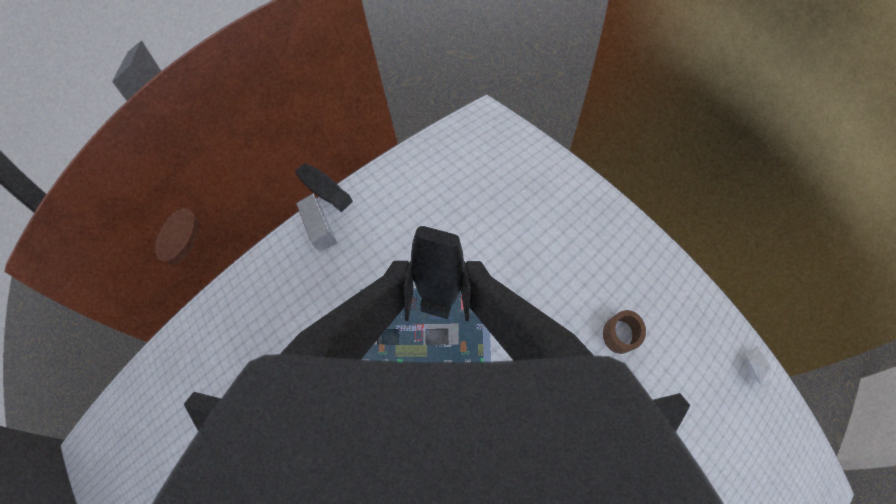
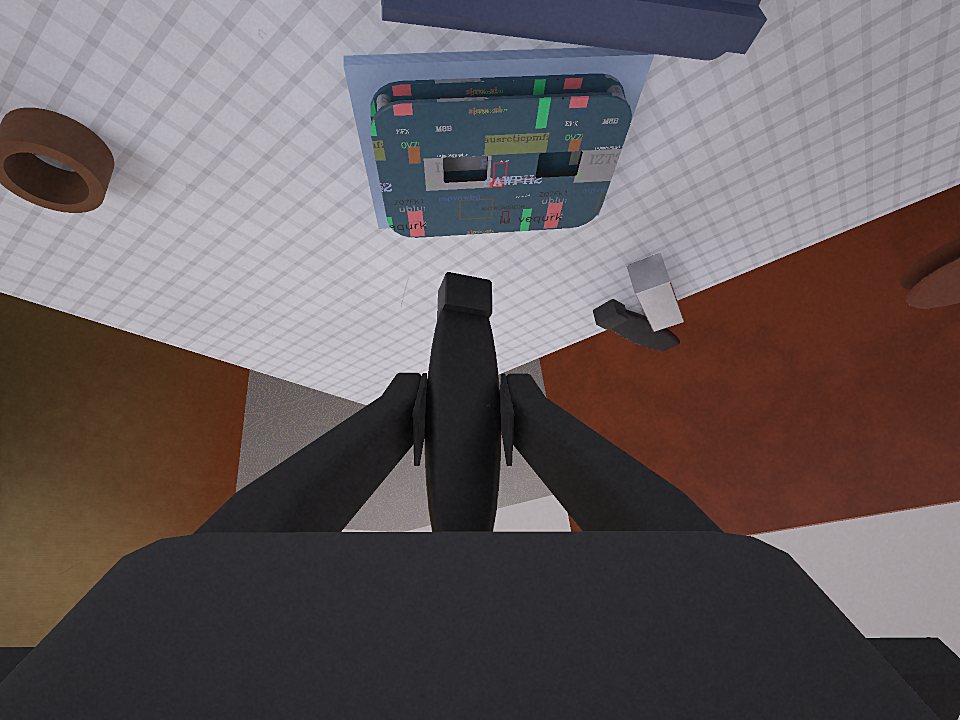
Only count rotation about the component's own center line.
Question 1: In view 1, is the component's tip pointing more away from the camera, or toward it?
away
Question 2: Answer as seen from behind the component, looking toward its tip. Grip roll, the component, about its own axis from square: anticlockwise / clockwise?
clockwise
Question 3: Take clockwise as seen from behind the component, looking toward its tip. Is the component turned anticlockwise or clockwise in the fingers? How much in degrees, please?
16.4° clockwise
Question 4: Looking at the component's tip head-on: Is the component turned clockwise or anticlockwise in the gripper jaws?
anticlockwise
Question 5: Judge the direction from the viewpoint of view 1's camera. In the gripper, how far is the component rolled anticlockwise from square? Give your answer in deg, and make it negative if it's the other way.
-16.4
